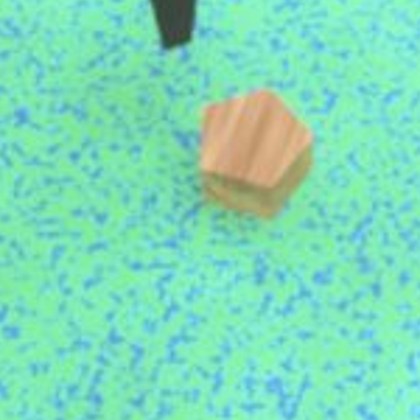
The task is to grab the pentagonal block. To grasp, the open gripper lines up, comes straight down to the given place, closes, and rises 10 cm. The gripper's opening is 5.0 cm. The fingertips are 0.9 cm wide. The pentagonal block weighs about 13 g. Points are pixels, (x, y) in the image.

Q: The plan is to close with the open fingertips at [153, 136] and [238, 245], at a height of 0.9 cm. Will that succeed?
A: No
